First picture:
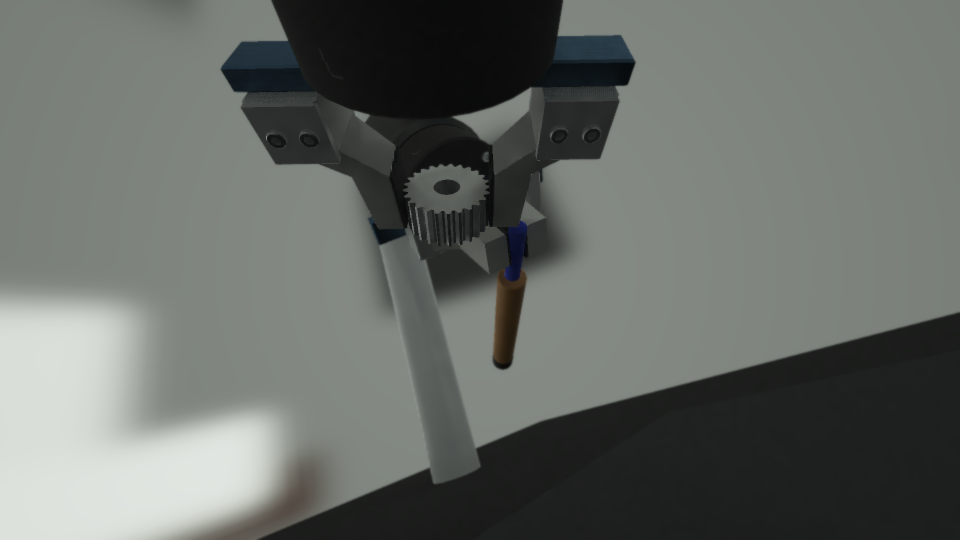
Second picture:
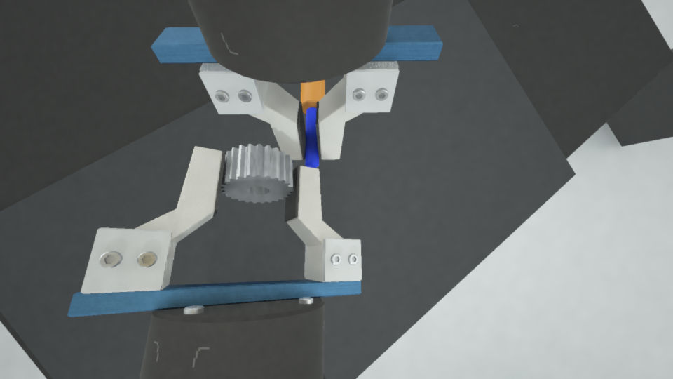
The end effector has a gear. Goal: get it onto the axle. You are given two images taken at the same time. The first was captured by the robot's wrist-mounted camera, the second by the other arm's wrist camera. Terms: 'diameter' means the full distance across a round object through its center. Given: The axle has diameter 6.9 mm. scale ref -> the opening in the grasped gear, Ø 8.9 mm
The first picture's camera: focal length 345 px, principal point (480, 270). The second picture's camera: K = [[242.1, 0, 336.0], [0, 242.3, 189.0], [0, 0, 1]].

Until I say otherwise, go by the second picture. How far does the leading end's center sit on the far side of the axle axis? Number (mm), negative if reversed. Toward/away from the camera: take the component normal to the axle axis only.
-7.6
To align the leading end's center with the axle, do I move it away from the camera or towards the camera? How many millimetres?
7.6 mm away
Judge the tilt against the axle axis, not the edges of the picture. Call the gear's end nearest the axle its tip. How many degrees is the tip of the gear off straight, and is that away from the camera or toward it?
6°, away from the camera
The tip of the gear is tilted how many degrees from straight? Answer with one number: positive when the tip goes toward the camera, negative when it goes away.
-6°
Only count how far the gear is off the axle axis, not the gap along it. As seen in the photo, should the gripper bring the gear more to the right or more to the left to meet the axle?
It should bring it more to the right.
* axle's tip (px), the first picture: (518, 224)
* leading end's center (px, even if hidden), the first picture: (448, 219)
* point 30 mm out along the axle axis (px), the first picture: (526, 153)
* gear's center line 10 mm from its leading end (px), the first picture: (447, 195)
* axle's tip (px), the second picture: (312, 167)
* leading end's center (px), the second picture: (259, 162)
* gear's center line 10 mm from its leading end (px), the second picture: (258, 183)
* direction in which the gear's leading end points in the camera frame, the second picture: [-0.10, -0.91, 0.39]
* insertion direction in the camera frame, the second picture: [-0.02, -0.95, 0.31]
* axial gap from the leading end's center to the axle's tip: 2.6 mm
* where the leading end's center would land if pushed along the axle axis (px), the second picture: (259, 157)
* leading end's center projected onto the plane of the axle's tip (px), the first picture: (449, 224)
